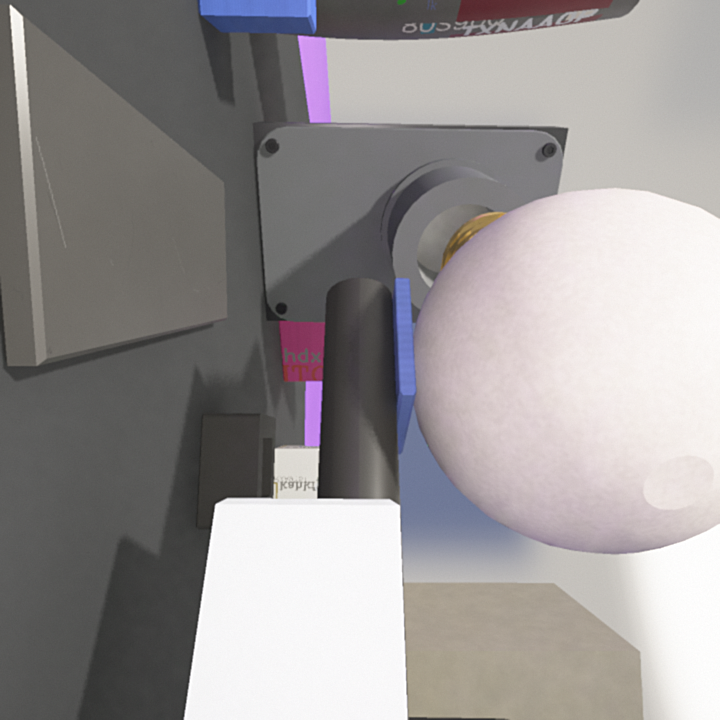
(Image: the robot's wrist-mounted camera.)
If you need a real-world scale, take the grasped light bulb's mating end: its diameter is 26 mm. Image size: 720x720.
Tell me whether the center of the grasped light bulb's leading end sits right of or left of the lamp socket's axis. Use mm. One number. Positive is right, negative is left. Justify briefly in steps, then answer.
Leading end at (491, 262), lamp socket at (465, 253)
Gap along the axis ≈ 18.6 mm
Pushed straight in, it lands at (475, 243)
Its miss has a component of 9.4 px right
Scale that way ≈ 3.53 px/mm
Offset = 9.4 / 3.53 = 2.7 mm
Answer: +2.7
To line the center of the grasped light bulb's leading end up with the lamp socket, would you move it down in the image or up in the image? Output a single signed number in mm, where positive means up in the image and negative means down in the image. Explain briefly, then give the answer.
Leading end at (491, 262), lamp socket at (465, 253)
Gap along the axis ≈ 18.6 mm
Pushed straight in, it lands at (475, 243)
Its miss has a component of 9.8 px up in the image
Scale that way ≈ 3.52 px/mm
Offset = 9.8 / 3.52 = 2.8 mm
Answer: -2.8
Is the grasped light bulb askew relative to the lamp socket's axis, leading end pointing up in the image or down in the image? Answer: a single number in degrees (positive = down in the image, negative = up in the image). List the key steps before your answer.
Leading end at (491, 262)
50 mm back along its center line: (564, 349)
If it were straight, that would be at (563, 346)
The difference has a component of 2.2 px down in the image
At about 5.63 px/mm, that's 2.2 / 5.63 = 0.4 mm
Its tail end leans asin(0.4 / 50) = 0° that way
Answer: 0
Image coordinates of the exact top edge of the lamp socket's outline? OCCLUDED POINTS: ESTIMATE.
(469, 204)
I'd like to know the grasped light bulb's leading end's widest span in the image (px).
99 px
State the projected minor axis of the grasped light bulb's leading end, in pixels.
87 px
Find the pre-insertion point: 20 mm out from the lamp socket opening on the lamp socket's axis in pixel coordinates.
(480, 274)
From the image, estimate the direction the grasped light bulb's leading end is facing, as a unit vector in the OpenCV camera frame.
[-0.02, -0.45, 0.89]
